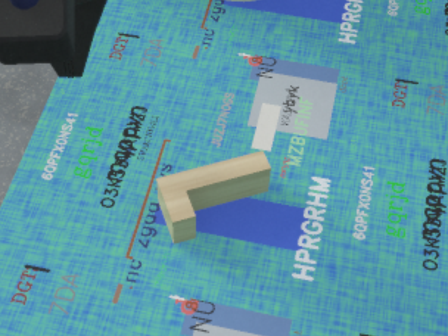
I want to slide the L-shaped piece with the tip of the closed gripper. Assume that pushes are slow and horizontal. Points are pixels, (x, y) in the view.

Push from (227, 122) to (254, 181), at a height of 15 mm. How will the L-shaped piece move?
It slides, and turns clockwise by about 30° (seen from above).
